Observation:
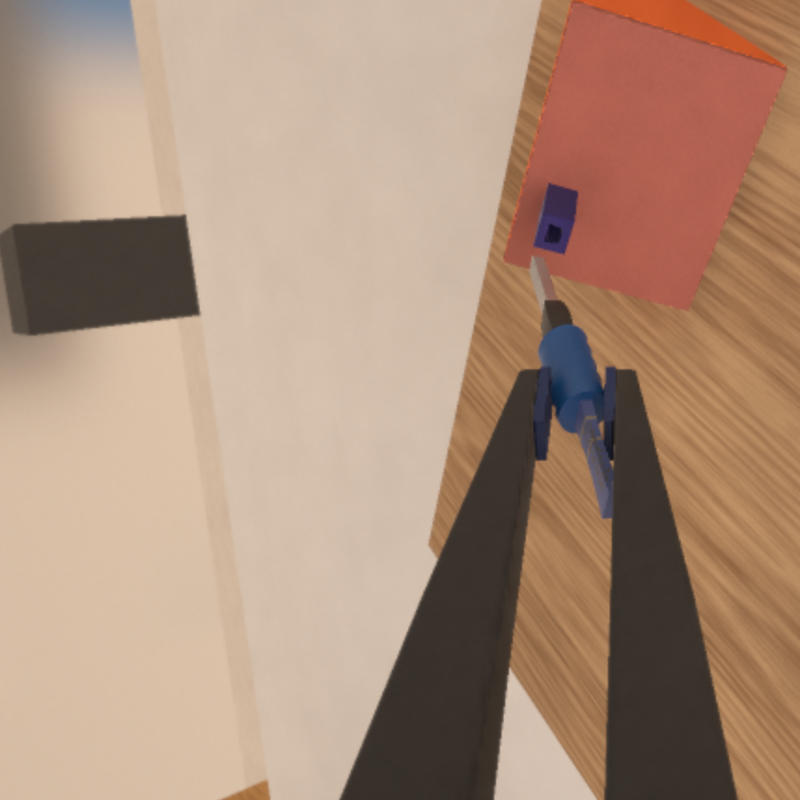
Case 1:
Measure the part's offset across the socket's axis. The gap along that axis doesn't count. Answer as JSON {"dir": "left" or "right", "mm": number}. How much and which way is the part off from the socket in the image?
{"dir": "left", "mm": 2}
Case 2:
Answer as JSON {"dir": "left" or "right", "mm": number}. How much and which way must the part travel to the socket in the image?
{"dir": "right", "mm": 2}
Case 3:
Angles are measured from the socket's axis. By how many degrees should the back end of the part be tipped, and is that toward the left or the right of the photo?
16.7°, toward the left.
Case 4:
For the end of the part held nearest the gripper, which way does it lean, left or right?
right
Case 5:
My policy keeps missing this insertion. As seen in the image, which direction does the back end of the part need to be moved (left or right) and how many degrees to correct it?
Left, 16.7 degrees
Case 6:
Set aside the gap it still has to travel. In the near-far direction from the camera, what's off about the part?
It's too near the camera.
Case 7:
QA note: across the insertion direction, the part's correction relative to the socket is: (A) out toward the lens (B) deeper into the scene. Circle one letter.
B
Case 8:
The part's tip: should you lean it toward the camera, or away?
away
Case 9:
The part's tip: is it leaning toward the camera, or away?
toward
